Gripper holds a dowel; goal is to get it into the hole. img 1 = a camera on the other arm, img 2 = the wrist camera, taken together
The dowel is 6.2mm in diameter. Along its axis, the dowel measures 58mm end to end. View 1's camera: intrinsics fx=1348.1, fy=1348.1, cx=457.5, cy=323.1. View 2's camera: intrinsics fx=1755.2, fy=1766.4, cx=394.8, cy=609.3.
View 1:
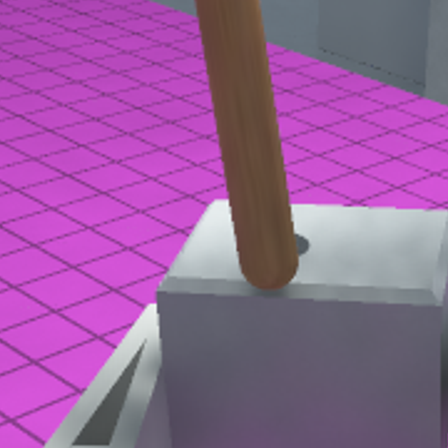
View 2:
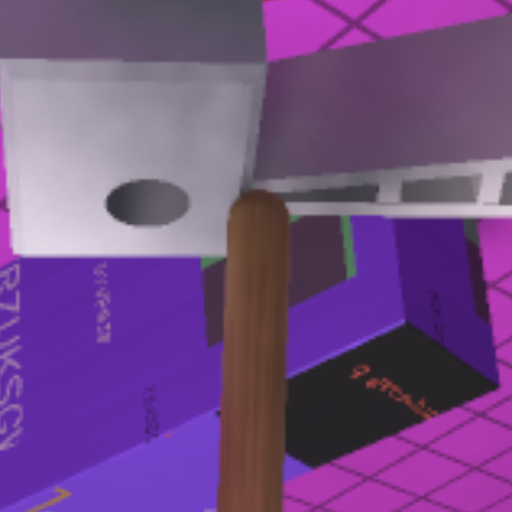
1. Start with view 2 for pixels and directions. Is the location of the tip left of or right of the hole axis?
Right
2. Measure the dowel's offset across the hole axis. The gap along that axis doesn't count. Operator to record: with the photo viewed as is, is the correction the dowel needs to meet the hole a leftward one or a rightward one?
Leftward
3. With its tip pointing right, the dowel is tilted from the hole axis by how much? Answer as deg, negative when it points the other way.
6
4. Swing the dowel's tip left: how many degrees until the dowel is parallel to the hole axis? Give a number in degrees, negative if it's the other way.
6
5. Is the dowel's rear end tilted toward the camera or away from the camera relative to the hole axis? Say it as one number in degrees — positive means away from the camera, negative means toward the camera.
6
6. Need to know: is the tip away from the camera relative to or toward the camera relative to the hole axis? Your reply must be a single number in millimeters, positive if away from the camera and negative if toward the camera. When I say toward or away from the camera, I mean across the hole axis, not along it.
-1.3
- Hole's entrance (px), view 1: x=273, y=245
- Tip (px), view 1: x=273, y=288
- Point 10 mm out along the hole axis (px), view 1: x=268, y=163
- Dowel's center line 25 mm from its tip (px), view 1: x=235, y=54
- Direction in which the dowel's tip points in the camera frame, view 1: [0.10, 0.92, 0.38]
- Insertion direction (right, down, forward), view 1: [-0.01, 0.88, 0.47]
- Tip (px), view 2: x=260, y=193
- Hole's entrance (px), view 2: x=147, y=203
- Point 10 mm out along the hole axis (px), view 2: x=152, y=292
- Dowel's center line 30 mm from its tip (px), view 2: x=251, y=482
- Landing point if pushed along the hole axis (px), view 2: x=260, y=191
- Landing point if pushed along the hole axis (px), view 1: x=273, y=290
